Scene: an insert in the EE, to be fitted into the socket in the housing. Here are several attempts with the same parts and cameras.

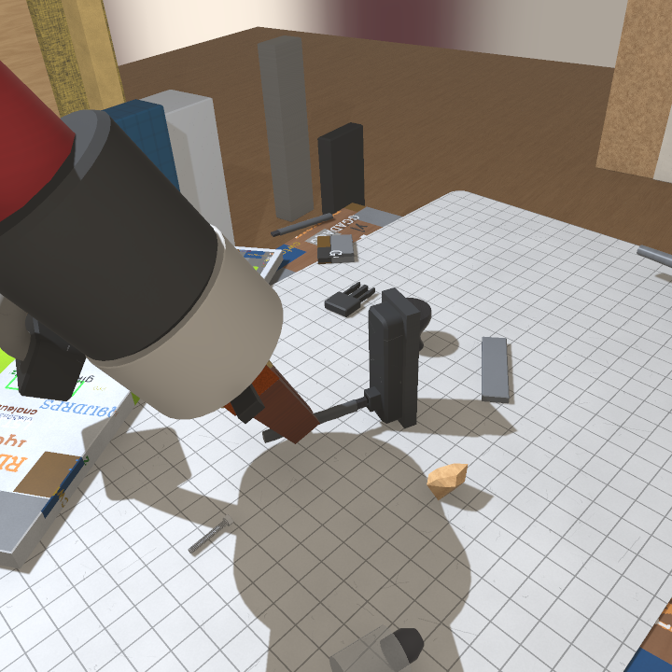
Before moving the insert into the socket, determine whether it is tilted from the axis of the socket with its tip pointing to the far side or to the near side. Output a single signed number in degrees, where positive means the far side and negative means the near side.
0
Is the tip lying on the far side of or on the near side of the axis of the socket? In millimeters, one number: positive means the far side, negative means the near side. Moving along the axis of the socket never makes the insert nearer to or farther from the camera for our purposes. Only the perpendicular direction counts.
-0.2
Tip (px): [366, 401]
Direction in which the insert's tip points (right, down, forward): [0.91, -0.28, 0.31]
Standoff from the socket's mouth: 0.5 mm

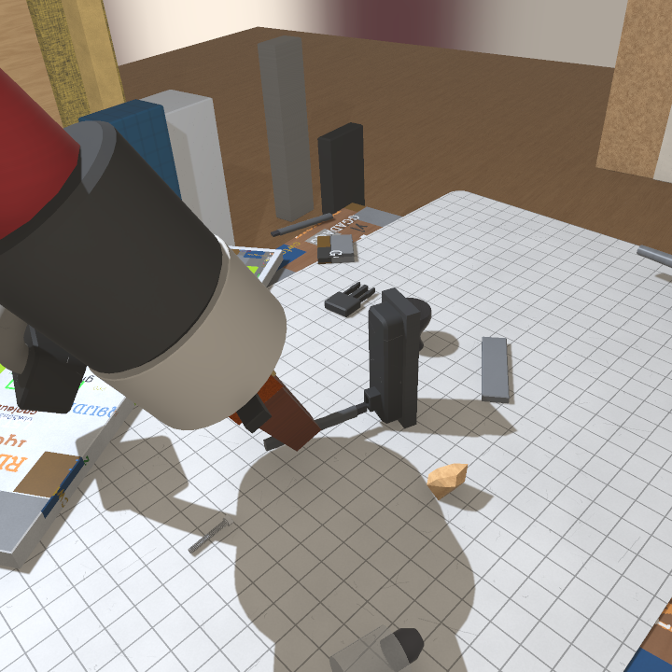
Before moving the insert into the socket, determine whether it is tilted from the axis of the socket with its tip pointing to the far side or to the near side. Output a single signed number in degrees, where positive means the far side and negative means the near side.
2
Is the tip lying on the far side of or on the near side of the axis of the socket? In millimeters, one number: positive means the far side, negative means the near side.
1.5
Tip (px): [365, 407]
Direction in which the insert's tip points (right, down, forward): [0.89, -0.30, 0.34]
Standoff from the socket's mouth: 1.2 mm

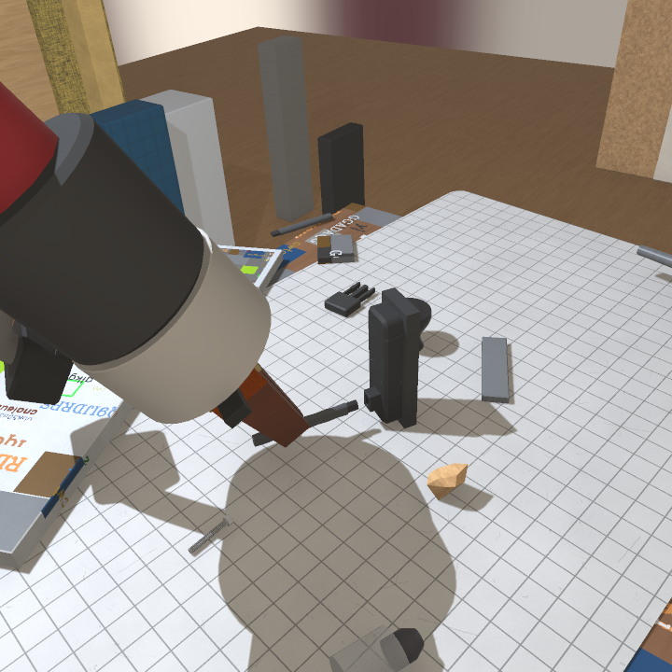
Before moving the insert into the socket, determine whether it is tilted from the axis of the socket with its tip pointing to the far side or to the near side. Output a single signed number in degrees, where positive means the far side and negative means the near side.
0
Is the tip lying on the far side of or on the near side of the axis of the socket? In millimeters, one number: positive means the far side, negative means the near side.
0.1
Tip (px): [357, 404]
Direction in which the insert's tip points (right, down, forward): [0.91, -0.28, 0.31]
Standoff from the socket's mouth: 6.0 mm

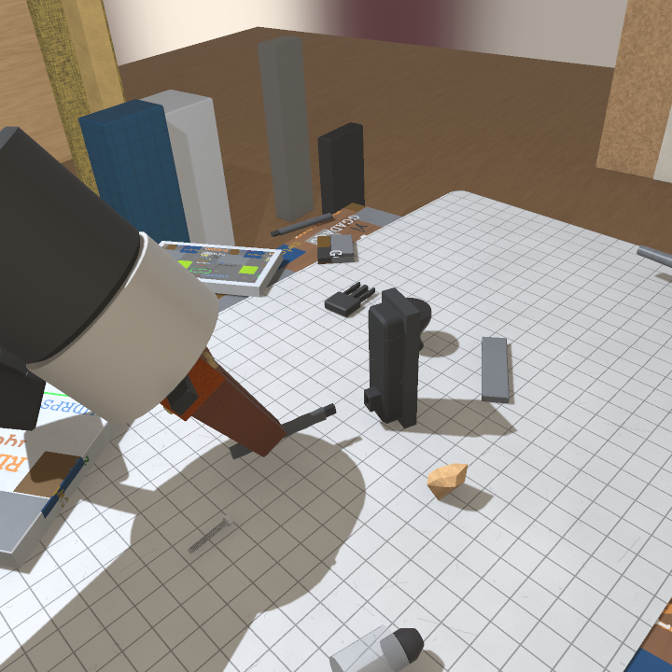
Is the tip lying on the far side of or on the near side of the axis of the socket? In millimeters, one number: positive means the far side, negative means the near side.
-1.7
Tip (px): [334, 408]
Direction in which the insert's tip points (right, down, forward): [0.88, -0.35, 0.31]
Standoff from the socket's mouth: 19.1 mm

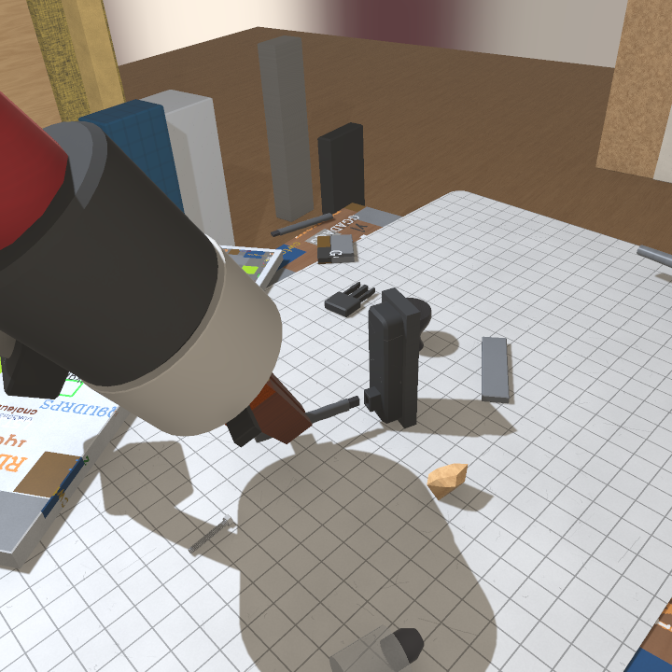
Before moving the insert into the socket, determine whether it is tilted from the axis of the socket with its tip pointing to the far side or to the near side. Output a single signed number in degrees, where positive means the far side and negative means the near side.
0
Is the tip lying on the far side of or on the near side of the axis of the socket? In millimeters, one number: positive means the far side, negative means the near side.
-1.7
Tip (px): [358, 400]
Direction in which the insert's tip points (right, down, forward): [0.91, -0.28, 0.32]
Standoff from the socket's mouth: 4.9 mm
